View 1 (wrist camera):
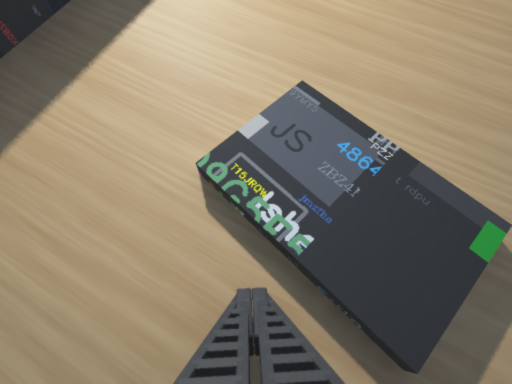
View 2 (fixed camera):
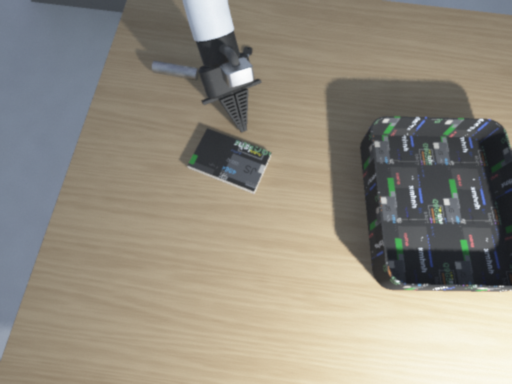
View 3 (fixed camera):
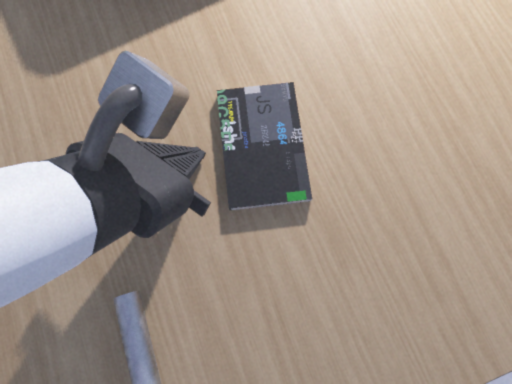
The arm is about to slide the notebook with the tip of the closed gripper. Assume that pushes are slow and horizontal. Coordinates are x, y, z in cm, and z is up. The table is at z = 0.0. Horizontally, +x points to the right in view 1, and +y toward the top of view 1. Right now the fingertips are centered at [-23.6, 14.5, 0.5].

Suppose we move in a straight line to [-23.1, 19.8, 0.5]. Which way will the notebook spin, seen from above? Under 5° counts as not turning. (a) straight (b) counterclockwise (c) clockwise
c
